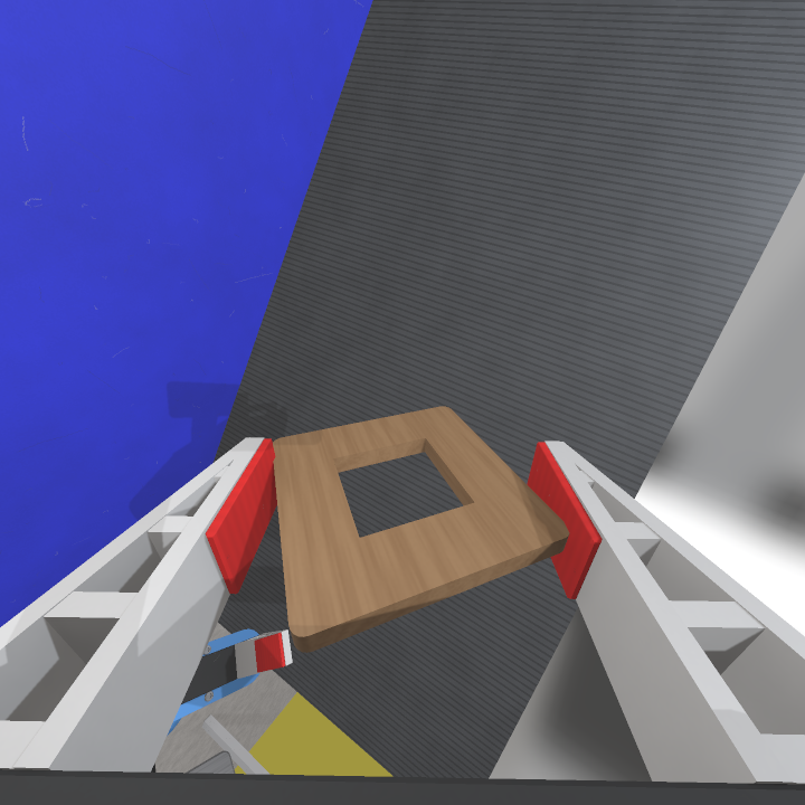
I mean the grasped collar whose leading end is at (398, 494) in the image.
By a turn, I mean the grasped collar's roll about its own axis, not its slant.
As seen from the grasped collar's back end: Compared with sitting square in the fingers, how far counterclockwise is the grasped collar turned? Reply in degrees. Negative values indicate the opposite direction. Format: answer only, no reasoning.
21.8

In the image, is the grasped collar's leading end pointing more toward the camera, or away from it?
Away
